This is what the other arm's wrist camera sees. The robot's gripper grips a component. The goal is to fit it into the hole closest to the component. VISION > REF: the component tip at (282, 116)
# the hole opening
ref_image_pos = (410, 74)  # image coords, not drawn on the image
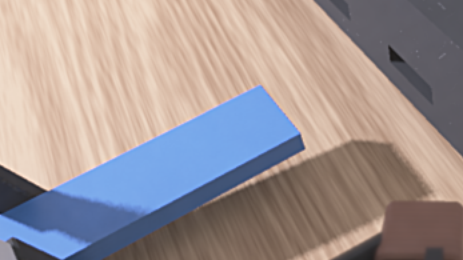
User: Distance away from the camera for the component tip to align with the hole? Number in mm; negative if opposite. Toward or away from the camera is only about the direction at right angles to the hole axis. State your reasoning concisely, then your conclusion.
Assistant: Tip at (282, 116), hole at (410, 74)
Gap along the axis ≈ 34.0 mm
Pushed straight in, it lands at (404, 63)
Its miss has a component of 0.6 px away from the camera
Scale that way ≈ 1.39 px/mm
Offset = 0.6 / 1.39 = 0.4 mm
So: -0.4
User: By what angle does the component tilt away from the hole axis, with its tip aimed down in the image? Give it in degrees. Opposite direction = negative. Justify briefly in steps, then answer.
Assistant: Tip at (282, 116)
50 mm back along its center line: (83, 219)
If it were straight, that would be at (75, 206)
The difference has a component of 15.1 px down in the image
At about 4.59 px/mm, that's 15.1 / 4.59 = 3.3 mm
Its tail end leans asin(3.3 / 50) = 4° that way, so its tip points up in the image
So: -4
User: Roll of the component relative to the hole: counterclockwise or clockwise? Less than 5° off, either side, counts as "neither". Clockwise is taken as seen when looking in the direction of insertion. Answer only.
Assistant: neither
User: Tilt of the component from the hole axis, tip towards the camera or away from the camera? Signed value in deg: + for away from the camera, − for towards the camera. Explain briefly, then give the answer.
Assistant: If it were straight, the component would be seen about 78° from end-on
It's seen about 79° from end-on
Its tail end leans 79 - 78 = 1° away from the camera, so its tip points towards the camera
So: -1
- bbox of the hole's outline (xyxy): [387, 43, 433, 106]
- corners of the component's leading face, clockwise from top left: (260, 84), (300, 132), (306, 149), (266, 100)
